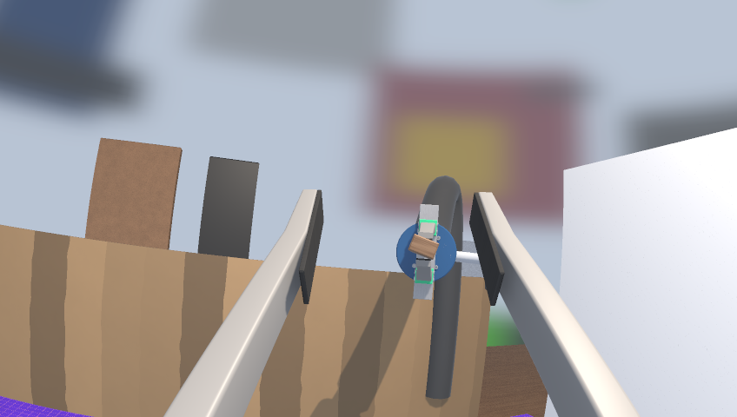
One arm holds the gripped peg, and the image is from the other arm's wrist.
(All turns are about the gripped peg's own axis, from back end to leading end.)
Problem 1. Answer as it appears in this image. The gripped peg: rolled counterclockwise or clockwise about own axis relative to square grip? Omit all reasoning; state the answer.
clockwise

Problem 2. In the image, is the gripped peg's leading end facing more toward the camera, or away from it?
toward

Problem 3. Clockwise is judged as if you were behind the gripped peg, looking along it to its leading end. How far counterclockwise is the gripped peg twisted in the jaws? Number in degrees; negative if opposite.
18
